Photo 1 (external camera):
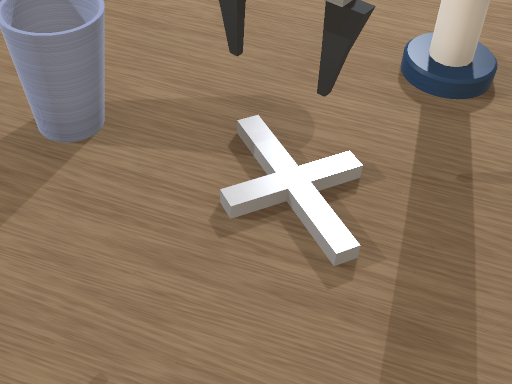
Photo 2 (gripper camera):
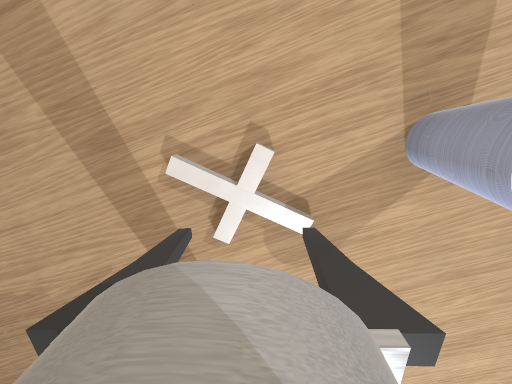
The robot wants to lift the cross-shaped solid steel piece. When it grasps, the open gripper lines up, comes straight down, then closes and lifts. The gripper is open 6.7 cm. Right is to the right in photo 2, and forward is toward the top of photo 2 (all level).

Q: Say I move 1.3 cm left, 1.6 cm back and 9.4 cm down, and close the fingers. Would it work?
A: No
